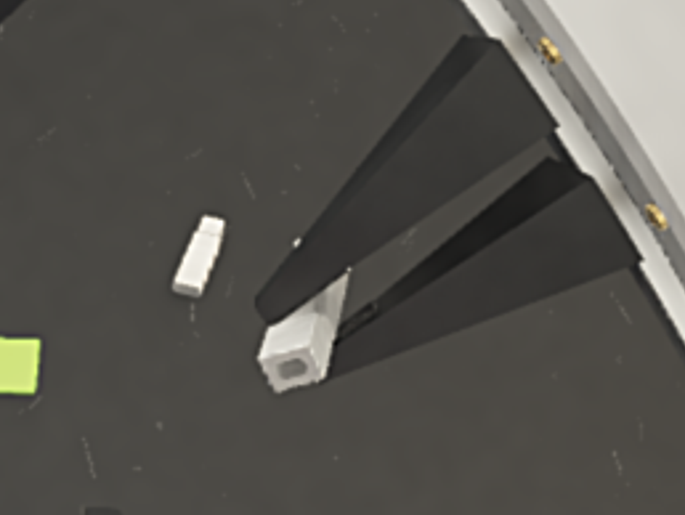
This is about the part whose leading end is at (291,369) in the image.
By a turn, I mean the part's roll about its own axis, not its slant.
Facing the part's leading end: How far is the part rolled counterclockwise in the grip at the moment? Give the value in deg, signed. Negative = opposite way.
-14
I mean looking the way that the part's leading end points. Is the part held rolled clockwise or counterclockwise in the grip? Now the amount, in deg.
14° counterclockwise
